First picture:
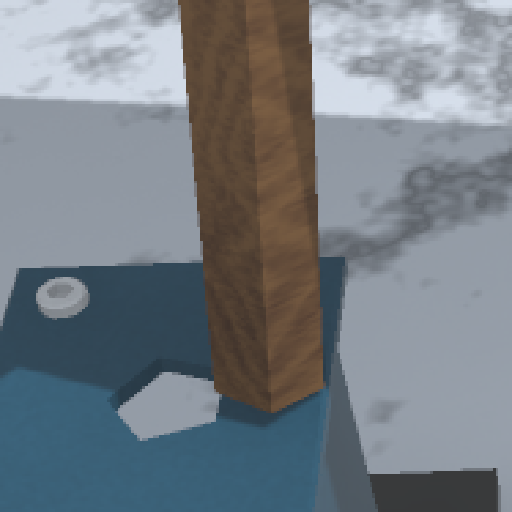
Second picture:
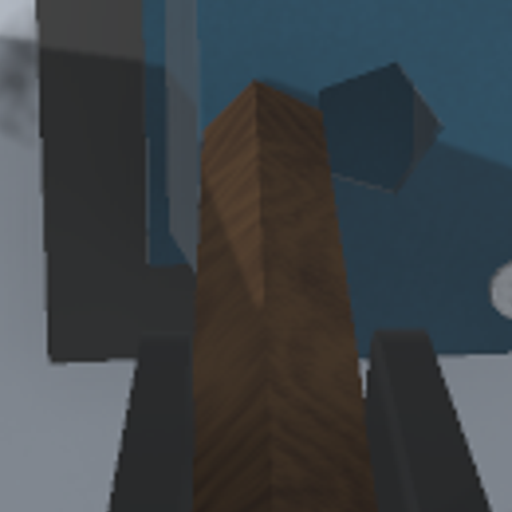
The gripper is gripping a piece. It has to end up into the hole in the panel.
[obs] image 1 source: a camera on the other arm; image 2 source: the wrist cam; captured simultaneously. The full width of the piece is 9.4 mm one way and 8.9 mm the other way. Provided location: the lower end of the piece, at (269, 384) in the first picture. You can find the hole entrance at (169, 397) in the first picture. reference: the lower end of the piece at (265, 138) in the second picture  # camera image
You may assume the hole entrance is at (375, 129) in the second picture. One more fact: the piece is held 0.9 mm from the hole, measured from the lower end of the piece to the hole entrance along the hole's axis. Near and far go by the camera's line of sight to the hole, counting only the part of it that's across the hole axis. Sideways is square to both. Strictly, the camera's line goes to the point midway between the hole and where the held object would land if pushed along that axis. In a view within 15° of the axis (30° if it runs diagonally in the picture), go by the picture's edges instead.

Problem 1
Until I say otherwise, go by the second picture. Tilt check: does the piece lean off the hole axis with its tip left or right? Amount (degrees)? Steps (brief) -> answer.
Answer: Tip at (265, 138)
50 mm back along its center line: (278, 373)
If it were straight, that would be at (405, 271)
The difference has a component of 121.6 px left
At about 17.37 px/mm, that's 121.6 / 17.37 = 7.0 mm
Its tail end leans asin(7.0 / 50) = 8° that way, so its tip points right
Answer: Right, 8°

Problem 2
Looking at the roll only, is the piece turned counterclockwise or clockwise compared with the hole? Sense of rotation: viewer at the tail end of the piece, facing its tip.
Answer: Counterclockwise

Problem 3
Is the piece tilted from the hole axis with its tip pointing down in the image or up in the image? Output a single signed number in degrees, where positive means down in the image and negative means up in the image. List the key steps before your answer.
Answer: Tip at (265, 138)
50 mm back along its center line: (278, 373)
If it were straight, that would be at (405, 271)
The difference has a component of 102.3 px down in the image
At about 17.18 px/mm, that's 102.3 / 17.18 = 6.0 mm
Its tail end leans asin(6.0 / 50) = 7° that way, so its tip points up in the image
Answer: -7
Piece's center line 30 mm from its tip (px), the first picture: (249, 76)
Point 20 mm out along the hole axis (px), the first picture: (105, 220)
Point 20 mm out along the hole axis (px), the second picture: (434, 171)
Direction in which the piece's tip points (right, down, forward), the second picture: [0.03, -0.39, 0.92]
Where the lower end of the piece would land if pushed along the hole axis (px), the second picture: (263, 136)
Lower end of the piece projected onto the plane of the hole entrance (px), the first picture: (271, 391)

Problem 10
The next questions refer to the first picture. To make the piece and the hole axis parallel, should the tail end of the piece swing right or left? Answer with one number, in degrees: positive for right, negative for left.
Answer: -10
